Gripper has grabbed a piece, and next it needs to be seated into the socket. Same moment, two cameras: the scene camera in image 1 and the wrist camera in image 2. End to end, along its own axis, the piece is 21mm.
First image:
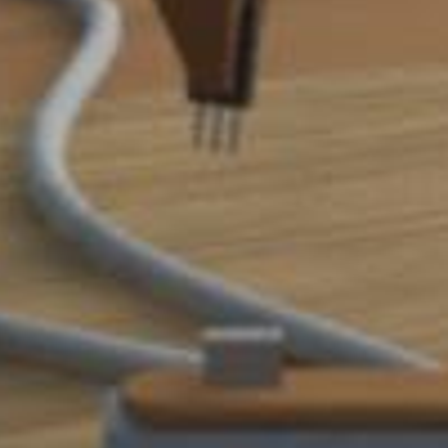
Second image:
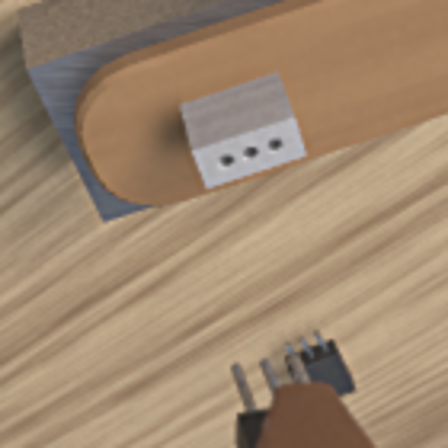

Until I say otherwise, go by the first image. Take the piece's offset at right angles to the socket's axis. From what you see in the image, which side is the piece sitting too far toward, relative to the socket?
The left
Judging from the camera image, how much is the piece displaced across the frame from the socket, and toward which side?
4.1 mm toward the left
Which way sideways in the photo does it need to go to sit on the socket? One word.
right
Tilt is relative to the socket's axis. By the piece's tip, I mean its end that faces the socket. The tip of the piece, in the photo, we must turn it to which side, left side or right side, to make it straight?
right
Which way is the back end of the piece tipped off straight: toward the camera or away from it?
The back end is tipped away from the camera.
